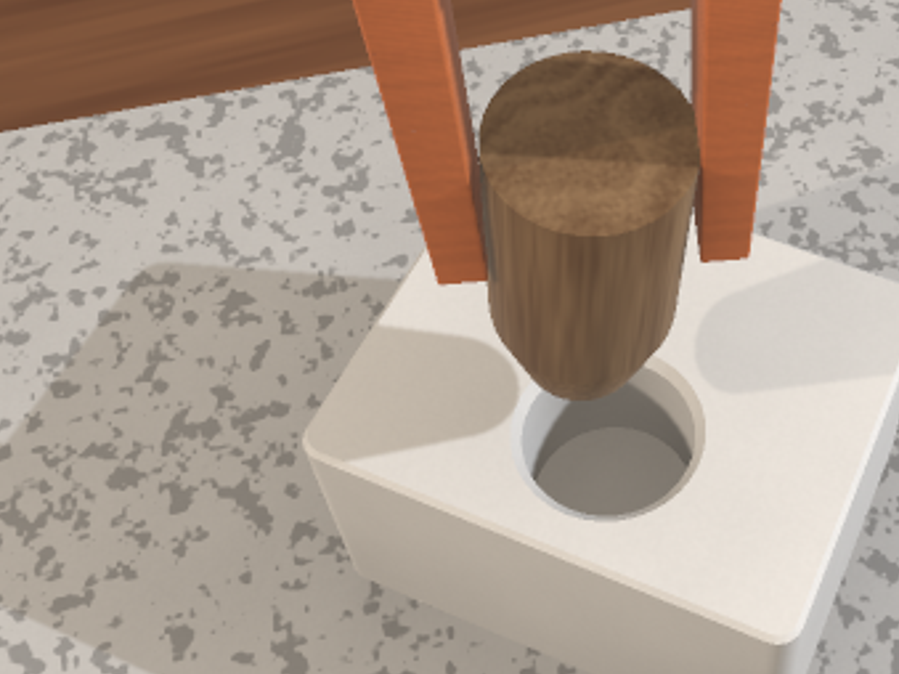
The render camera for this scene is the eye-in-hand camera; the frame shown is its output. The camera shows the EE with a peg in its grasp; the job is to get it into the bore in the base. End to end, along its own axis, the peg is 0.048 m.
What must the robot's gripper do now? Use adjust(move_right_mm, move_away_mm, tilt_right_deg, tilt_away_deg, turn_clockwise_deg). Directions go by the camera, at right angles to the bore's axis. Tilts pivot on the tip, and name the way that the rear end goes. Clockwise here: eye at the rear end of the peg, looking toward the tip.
adjust(2.6, -6.7, -4, 6, 0)

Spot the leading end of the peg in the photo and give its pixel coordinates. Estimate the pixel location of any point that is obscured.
(580, 346)

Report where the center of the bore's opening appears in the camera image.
(608, 430)

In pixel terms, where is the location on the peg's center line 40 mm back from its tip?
(588, 181)

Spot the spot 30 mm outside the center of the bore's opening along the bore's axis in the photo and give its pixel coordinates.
(598, 307)

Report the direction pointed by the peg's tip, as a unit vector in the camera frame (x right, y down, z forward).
[-0.09, 0.52, 0.85]

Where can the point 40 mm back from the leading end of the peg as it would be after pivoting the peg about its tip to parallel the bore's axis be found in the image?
(561, 152)

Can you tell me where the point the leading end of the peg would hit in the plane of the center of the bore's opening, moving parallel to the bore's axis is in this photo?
(584, 388)
